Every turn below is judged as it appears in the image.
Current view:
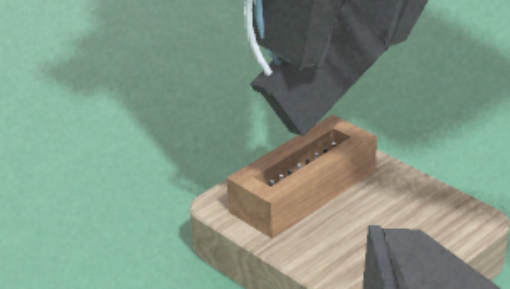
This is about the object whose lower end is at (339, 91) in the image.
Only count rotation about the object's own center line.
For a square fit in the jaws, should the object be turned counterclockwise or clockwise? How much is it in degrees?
20 deg counterclockwise
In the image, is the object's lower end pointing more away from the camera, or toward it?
away
